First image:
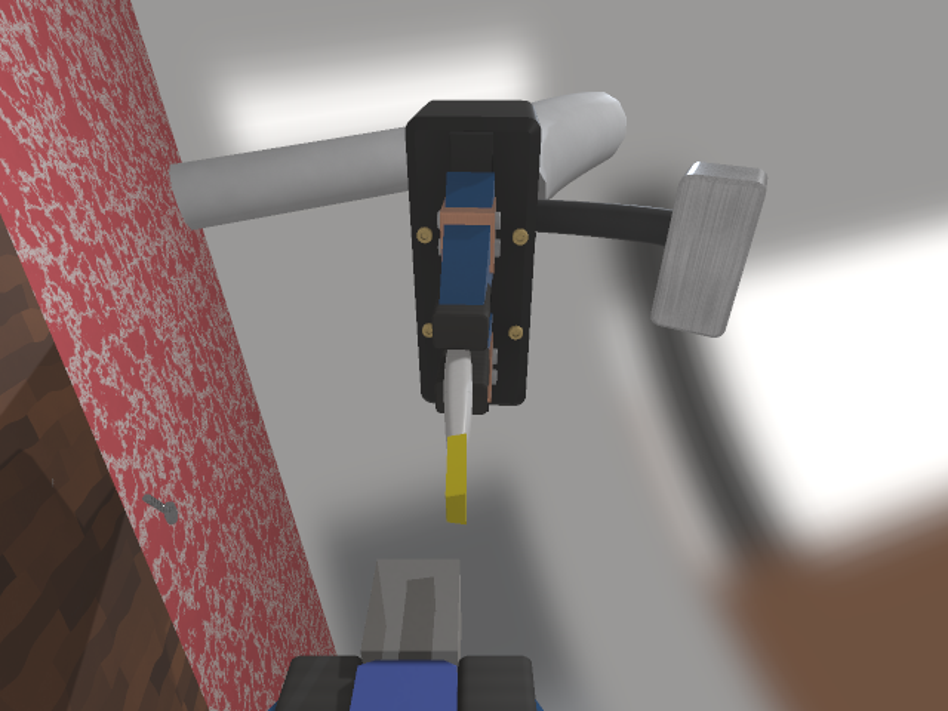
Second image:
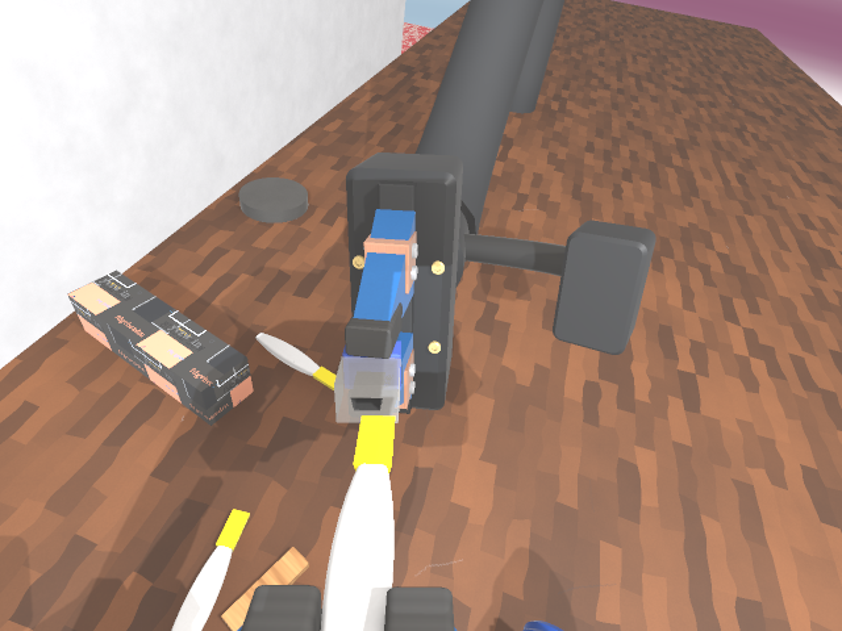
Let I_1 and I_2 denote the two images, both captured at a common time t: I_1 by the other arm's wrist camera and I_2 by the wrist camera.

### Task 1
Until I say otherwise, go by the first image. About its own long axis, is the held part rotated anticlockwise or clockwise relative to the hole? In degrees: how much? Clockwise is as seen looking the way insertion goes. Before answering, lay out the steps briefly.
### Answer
Across its tip, its midline runs from (445, 509) to (466, 509)
Matched to the hole, that would run from (445, 509) to (466, 509)
So it's rolled about 0°
Final answer: 0°

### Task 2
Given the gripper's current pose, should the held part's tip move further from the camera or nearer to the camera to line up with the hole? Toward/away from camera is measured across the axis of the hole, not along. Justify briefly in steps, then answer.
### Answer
The first image: tip at (456, 509), hole at (421, 594)
The second image: tip at (378, 421), hole at (366, 404)
Let g be the gap along the axis, d the offset away from the first image's camera, and s the offset to the right in the first image
s ≈ 4.9 mm
In the first image it looks 14.1 mm out along the axis: 0.82 g - 0.57 d + 0.02 s = 14.1
In the second image it looks 3.5 mm across the axis (right is positive): -0.97 d - 0.23 s = 3.5
Solving: g = 13.8 mm, d = -4.8 mm
Final answer: further

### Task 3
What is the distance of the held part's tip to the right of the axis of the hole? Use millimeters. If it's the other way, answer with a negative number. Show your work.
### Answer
Tip at (456, 509), hole at (421, 594)
Gap along the axis ≈ 13.8 mm
Pushed straight in, it lands at (453, 576)
Its miss has a component of 31.2 px to the right
Scale that way ≈ 6.34 px/mm
Offset = 31.2 / 6.34 = 4.9 mm
Final answer: 4.9

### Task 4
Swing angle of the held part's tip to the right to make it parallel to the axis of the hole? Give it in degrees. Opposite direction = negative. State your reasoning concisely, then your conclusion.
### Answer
Tip at (456, 509)
50 mm back along its center line: (458, 361)
If it were straight, that would be at (461, 361)
The difference has a component of 2.8 px to the left
At about 3.91 px/mm, that's 2.8 / 3.91 = 0.7 mm
Its back end leans asin(0.7 / 50) = 1° that way, so its tip points to the right
Final answer: -1
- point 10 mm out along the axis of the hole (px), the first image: (426, 543)
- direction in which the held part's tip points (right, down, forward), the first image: [0.01, 0.52, -0.86]
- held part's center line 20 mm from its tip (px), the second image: (371, 484)
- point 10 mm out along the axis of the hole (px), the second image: (362, 428)
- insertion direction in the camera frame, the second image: [0.00, -0.44, 0.90]
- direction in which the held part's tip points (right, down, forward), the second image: [0.00, -0.45, 0.89]
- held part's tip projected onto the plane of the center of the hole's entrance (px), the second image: (382, 388)

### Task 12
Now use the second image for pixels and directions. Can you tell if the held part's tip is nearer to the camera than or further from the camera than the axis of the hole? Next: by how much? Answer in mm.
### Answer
5.8 mm nearer

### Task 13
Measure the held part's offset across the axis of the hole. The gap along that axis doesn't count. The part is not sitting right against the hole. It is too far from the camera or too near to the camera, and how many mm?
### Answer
Too near to the camera, by 5.8 mm.
